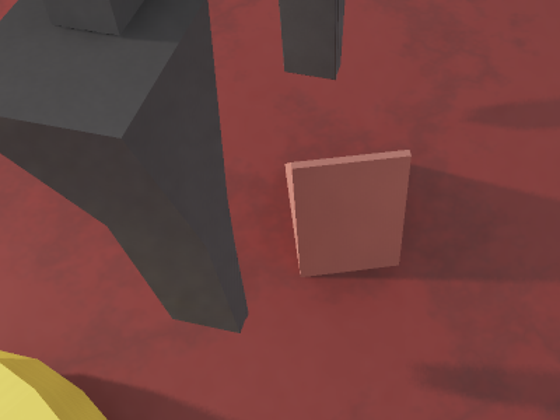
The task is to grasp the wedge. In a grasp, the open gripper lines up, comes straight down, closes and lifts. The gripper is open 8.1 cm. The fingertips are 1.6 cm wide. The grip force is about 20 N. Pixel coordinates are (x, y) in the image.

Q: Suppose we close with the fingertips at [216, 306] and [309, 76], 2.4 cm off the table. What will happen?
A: It slips out of the fingers as they lift.
